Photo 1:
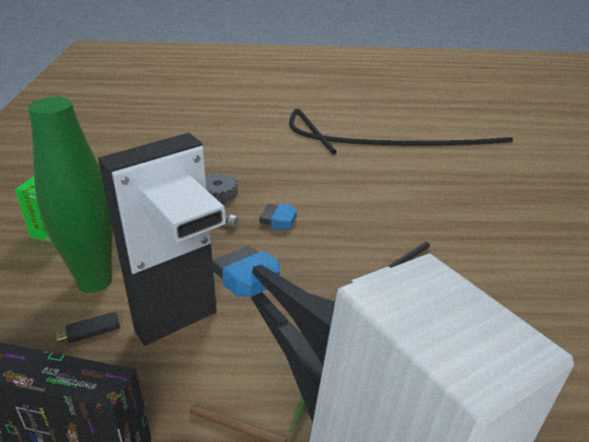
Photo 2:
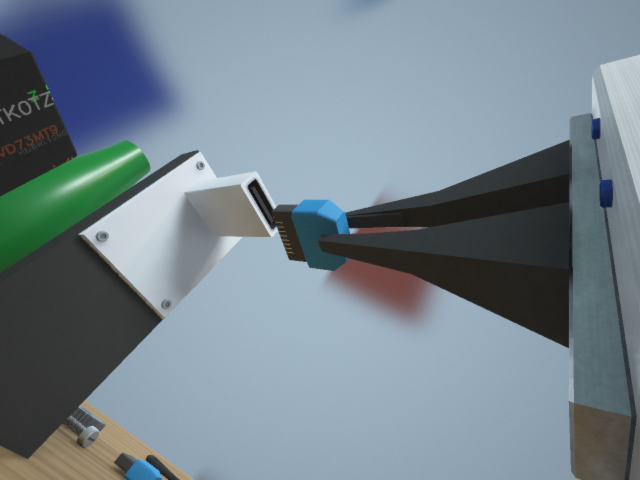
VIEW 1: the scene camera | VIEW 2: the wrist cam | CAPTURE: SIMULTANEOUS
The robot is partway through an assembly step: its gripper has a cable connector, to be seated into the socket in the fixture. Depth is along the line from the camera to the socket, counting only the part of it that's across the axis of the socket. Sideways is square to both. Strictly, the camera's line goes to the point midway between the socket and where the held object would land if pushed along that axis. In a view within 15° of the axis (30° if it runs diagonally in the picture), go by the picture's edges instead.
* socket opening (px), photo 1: [200, 224]
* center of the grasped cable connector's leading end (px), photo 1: [230, 257]
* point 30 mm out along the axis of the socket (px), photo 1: [229, 253]
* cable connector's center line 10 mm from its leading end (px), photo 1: [242, 266]
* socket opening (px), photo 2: [264, 205]
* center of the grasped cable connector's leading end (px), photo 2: [284, 233]
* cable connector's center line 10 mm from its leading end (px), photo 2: [304, 234]
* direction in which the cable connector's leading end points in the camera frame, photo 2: [-0.85, -0.07, 0.52]
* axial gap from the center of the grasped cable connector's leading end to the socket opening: 18.9 mm
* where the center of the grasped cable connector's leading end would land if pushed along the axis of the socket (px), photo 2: [254, 233]
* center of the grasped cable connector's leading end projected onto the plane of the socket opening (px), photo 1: [212, 239]
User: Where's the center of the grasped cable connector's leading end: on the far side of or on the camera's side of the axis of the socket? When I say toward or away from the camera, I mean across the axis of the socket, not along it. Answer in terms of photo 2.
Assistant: camera's side
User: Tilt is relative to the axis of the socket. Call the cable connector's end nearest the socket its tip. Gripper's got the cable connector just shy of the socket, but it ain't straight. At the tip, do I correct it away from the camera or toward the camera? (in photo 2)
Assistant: Away
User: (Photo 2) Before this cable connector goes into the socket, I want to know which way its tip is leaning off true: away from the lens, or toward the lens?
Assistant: Toward the lens
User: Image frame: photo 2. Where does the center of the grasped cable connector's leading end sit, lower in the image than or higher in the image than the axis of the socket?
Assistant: lower
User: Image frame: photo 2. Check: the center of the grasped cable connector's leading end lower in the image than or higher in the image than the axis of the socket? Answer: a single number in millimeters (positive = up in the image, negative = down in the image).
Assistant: -12.8
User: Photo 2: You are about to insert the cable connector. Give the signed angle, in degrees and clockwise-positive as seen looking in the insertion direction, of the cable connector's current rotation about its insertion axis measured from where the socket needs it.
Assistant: +6°
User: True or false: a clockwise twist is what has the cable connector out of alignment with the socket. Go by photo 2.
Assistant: True
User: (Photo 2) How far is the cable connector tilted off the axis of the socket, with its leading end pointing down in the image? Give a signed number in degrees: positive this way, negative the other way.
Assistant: -4
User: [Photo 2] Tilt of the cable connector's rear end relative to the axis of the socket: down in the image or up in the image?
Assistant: down
